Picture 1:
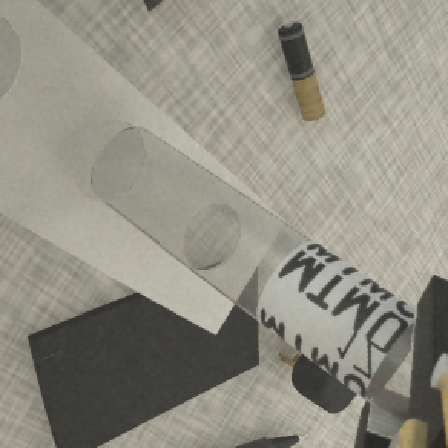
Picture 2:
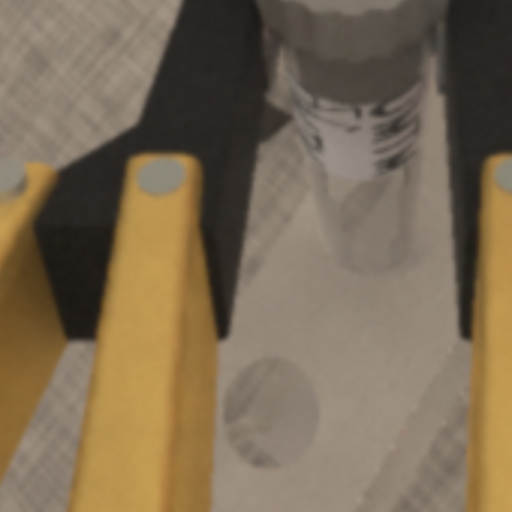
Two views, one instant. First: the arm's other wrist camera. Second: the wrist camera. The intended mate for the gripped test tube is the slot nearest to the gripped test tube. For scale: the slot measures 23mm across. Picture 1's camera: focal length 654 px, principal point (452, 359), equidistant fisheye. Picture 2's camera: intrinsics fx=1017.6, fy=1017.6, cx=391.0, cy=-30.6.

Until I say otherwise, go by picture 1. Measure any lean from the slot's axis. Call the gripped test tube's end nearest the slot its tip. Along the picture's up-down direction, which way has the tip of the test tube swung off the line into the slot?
Upward
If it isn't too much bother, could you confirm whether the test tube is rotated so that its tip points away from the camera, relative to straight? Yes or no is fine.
No
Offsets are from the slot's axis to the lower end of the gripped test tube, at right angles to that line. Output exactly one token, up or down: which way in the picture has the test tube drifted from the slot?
up
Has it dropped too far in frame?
No
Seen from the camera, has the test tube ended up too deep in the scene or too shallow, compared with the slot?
Too shallow
